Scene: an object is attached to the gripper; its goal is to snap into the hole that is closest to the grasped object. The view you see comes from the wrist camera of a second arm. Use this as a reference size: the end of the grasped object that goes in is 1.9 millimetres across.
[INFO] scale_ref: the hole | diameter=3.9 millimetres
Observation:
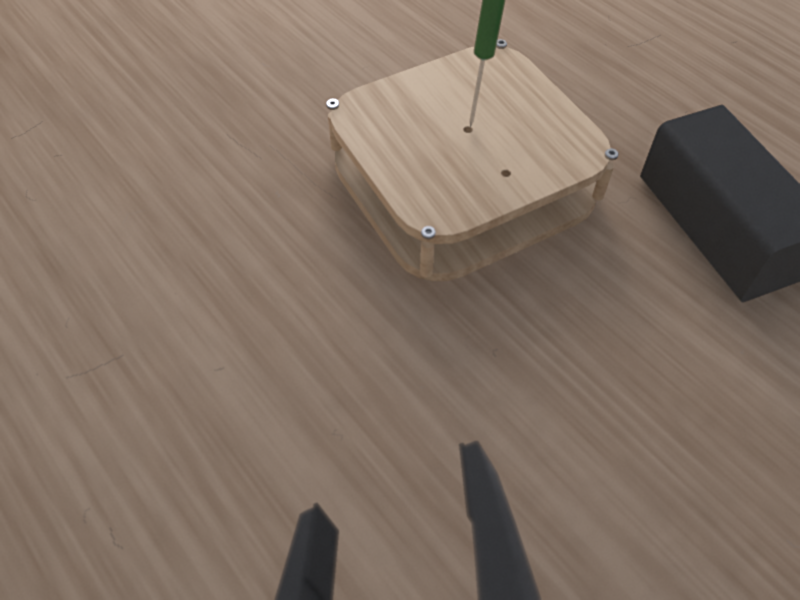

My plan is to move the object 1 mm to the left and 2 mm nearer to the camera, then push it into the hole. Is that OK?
No. Swing the object's rear end 3.4 degrees to the left, pivoting on its bottom. Then make that move, and slide it straight in.
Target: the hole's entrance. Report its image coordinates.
(467, 129)
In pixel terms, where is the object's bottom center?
(470, 126)
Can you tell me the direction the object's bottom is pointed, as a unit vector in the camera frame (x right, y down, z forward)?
[-0.06, 0.58, 0.81]
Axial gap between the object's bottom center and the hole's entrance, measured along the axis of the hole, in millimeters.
0 mm
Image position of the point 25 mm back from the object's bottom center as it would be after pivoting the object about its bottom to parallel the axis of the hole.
(475, 76)
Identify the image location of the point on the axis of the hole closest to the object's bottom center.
(468, 129)
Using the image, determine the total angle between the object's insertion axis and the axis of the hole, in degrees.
3.7 degrees
